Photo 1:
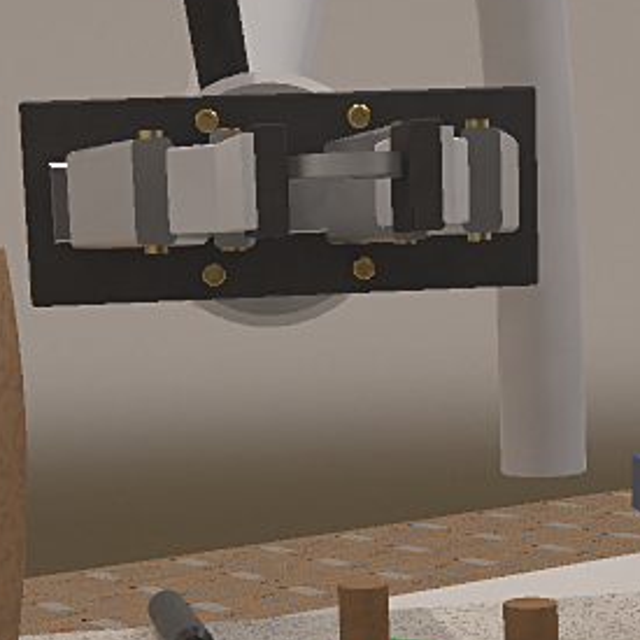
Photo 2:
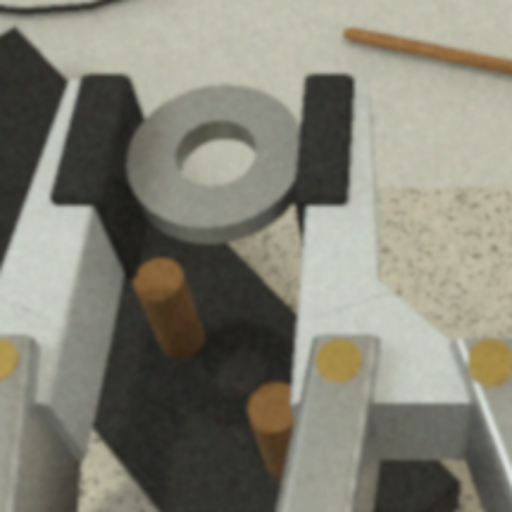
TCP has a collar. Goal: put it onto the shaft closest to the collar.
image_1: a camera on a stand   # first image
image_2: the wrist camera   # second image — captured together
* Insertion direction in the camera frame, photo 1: [0.04, 0.99, 0.16]
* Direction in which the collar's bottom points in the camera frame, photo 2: [0.00, 0.62, 0.79]
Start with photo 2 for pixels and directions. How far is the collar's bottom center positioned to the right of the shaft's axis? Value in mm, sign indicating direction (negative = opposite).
1.7
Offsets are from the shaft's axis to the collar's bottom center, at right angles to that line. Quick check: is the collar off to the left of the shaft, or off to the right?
It's off to the right.
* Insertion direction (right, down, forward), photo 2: [0.00, 0.62, 0.79]
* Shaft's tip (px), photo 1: (362, 584)
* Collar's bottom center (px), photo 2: (220, 170)
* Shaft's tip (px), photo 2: (274, 407)
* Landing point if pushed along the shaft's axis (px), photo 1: (355, 585)
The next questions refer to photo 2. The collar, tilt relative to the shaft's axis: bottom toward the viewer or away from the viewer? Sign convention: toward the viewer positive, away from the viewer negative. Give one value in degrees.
0
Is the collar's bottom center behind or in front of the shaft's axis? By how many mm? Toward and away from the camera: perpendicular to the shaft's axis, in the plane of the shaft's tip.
0.3 mm behind
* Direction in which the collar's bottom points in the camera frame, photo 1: [0.04, 0.99, 0.16]
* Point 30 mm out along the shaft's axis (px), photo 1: (357, 422)
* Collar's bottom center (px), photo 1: (341, 178)
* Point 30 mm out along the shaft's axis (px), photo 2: (252, 332)
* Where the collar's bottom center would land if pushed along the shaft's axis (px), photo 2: (283, 402)
